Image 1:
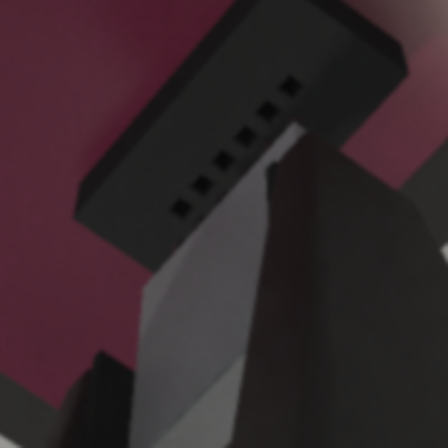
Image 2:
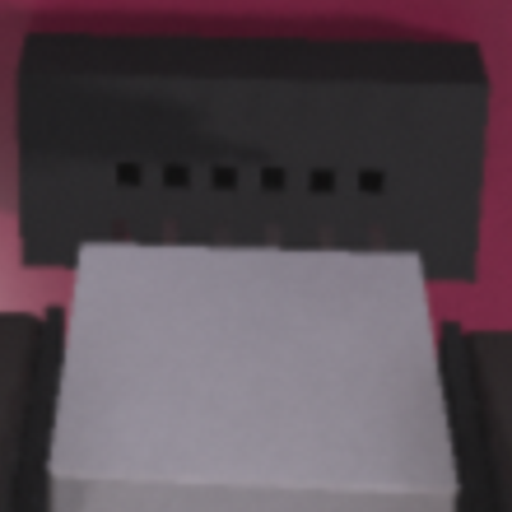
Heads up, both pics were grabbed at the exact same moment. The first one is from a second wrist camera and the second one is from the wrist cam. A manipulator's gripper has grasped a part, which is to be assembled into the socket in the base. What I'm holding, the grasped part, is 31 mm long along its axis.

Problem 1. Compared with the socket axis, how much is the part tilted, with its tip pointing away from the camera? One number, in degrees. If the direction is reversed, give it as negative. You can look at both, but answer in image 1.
0

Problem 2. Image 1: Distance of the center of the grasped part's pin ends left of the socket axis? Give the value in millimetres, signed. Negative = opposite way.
0.0

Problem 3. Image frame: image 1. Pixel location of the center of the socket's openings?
x=235, y=149

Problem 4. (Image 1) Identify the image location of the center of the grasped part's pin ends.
x=235, y=184

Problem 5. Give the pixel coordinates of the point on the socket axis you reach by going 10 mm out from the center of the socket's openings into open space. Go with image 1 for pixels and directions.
x=236, y=200

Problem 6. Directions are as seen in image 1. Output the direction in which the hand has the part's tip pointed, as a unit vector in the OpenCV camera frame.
[0.11, -0.37, 0.92]

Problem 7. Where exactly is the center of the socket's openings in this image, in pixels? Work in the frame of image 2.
x=247, y=179

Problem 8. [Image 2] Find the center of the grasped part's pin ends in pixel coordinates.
x=247, y=228

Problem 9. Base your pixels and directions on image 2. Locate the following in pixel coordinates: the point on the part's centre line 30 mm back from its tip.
x=250, y=499

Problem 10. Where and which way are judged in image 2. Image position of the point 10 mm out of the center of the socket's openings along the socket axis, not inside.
x=248, y=249

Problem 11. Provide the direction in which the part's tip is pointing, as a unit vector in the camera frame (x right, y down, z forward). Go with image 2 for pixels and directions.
[0.11, -0.37, 0.92]

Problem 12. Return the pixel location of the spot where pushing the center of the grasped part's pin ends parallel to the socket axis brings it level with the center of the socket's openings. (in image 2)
x=246, y=180

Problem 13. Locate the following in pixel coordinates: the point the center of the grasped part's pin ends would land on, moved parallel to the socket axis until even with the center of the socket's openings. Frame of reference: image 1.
x=235, y=148
